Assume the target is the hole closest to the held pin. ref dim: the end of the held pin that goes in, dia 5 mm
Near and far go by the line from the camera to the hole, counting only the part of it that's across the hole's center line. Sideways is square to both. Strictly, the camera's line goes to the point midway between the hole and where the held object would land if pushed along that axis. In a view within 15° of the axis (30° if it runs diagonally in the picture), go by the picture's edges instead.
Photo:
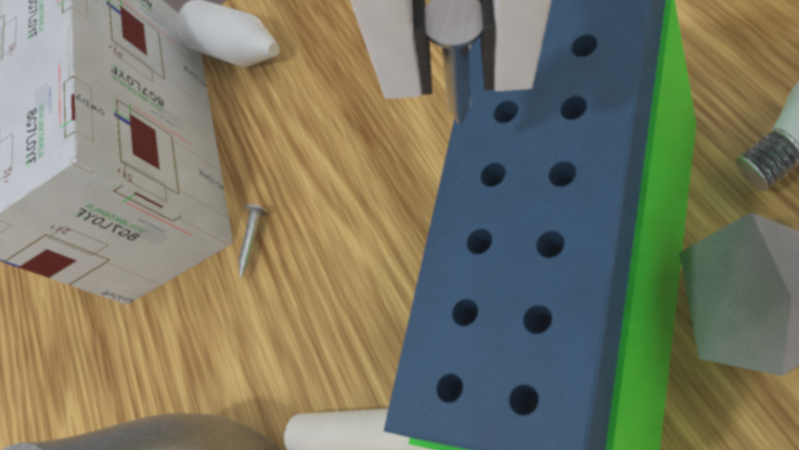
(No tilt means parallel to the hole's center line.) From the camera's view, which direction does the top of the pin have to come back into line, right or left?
Left
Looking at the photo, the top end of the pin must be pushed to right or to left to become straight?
left
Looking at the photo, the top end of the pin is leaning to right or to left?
right
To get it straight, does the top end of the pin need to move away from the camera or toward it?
Away
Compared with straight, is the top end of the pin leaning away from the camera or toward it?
Toward
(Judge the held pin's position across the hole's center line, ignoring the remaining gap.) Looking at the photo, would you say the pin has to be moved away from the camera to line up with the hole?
No
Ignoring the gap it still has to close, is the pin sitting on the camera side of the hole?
No
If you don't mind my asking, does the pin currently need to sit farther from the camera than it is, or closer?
closer
